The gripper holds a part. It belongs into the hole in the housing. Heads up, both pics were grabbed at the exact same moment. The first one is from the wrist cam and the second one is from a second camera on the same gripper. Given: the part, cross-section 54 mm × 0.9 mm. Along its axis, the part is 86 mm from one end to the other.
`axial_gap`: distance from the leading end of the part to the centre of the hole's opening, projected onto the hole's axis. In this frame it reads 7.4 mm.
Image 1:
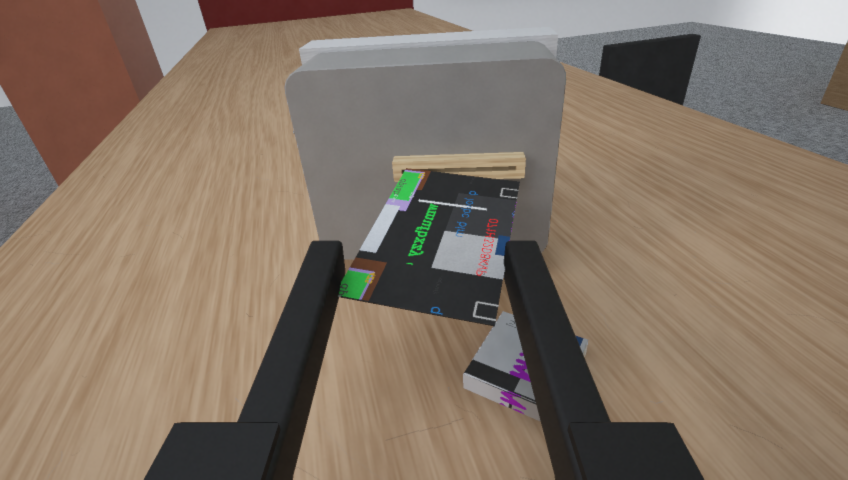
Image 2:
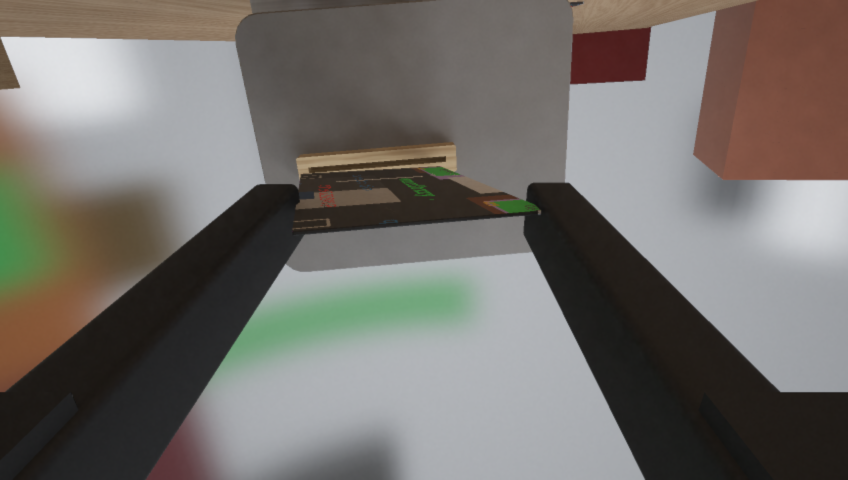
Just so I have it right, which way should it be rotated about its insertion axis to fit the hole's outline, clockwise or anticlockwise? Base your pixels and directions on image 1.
Anticlockwise
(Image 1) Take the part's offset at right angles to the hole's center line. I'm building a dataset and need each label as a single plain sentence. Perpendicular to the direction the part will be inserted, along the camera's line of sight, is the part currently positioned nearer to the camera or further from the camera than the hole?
It is positioned nearer to the camera.
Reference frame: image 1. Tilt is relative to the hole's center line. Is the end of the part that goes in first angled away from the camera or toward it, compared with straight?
toward
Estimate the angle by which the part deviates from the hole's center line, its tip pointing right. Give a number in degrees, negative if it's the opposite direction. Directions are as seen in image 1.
+11
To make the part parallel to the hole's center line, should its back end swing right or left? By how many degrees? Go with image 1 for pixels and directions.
Right, 11 degrees
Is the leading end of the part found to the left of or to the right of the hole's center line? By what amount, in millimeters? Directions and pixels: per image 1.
Right, 1.5 mm
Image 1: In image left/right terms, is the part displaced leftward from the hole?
No
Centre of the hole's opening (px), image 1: [458, 170]
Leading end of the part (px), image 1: [461, 175]
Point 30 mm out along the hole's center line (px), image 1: [458, 199]
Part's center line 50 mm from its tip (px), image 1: [437, 241]
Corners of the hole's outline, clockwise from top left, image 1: [401, 169], [516, 166], [516, 170], [401, 173]
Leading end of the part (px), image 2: [372, 170]
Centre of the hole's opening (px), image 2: [377, 164]
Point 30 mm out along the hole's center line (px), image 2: [373, 183]
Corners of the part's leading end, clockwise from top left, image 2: [304, 173], [436, 166], [436, 168], [304, 175]
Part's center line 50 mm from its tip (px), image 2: [396, 192]
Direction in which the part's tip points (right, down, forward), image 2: [-0.24, -0.27, 0.93]
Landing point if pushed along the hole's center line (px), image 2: [373, 166]
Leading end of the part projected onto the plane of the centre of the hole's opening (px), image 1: [461, 168]
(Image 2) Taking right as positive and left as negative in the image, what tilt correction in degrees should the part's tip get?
11°
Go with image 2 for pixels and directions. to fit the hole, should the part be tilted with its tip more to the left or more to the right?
right
